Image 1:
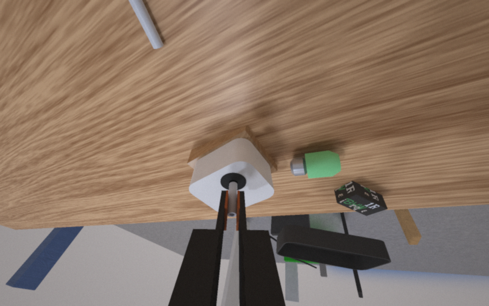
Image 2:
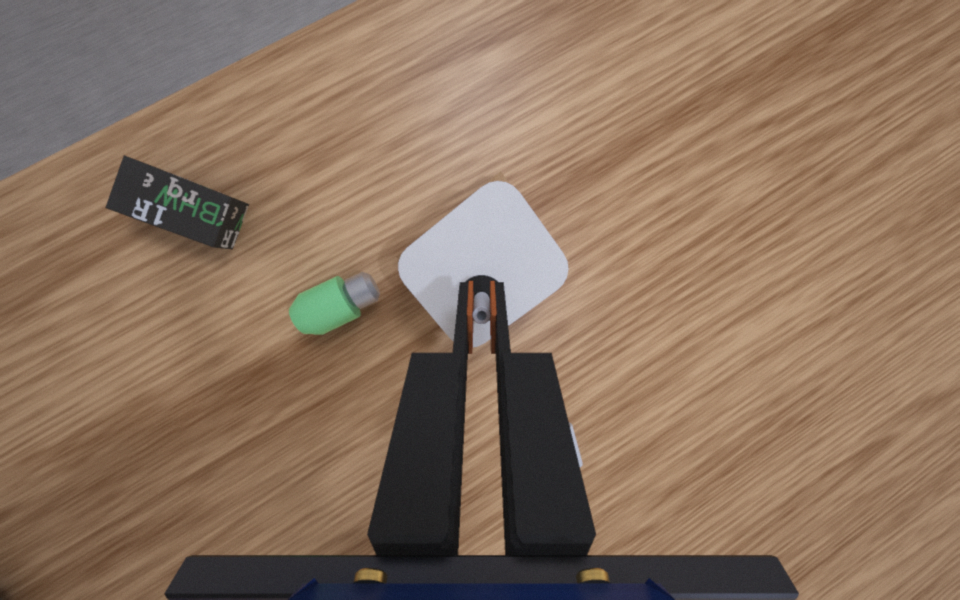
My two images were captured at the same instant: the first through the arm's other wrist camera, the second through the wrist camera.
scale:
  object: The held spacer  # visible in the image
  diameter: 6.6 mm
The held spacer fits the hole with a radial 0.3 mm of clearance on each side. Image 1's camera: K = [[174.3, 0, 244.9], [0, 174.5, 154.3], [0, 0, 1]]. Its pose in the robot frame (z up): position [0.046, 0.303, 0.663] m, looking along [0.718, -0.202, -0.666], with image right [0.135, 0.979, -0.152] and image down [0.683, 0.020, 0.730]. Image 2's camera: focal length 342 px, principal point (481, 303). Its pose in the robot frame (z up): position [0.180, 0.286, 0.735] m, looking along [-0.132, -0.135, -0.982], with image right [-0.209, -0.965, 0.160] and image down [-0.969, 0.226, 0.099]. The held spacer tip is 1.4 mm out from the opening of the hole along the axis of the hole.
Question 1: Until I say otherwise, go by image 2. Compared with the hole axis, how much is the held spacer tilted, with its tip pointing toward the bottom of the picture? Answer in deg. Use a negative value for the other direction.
0
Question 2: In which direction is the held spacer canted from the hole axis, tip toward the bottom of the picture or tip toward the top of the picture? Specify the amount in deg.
0 degrees
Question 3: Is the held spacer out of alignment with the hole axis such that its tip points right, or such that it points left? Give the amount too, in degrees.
0 degrees
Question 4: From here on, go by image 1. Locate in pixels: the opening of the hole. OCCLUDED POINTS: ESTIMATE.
(233, 182)
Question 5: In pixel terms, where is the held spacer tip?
(233, 184)
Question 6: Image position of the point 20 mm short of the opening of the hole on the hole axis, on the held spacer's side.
(232, 204)
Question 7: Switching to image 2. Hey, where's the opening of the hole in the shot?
(481, 299)
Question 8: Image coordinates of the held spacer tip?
(481, 299)
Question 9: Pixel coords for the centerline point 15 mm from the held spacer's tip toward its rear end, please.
(481, 307)
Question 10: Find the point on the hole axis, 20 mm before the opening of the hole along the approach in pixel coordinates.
(481, 310)
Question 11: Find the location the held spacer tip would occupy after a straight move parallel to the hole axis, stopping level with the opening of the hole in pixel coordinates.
(481, 298)
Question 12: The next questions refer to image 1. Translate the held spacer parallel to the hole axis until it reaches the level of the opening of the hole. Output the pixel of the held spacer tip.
(233, 183)
